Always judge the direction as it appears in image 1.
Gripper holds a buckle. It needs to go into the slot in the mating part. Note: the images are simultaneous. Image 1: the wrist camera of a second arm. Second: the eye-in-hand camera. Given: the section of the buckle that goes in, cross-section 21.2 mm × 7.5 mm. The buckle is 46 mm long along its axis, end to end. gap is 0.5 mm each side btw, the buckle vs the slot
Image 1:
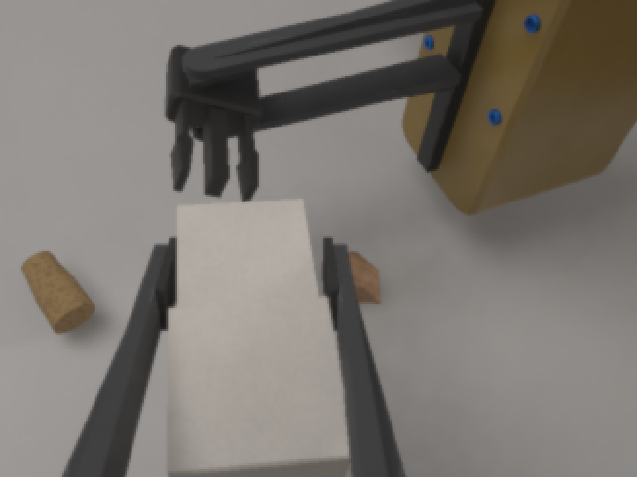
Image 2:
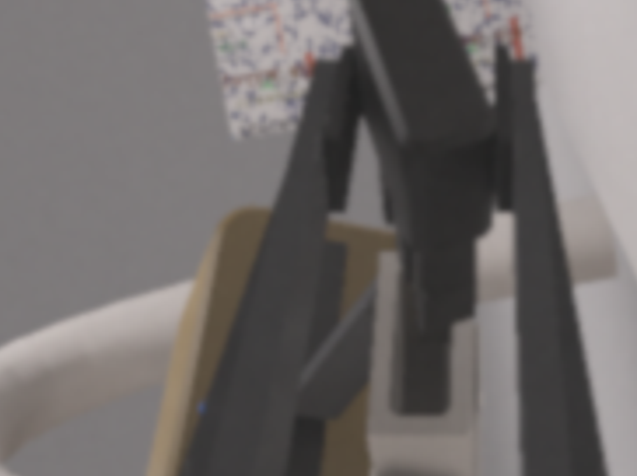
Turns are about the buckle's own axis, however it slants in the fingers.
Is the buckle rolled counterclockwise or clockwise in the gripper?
Clockwise
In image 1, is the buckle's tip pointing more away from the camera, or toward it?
Toward
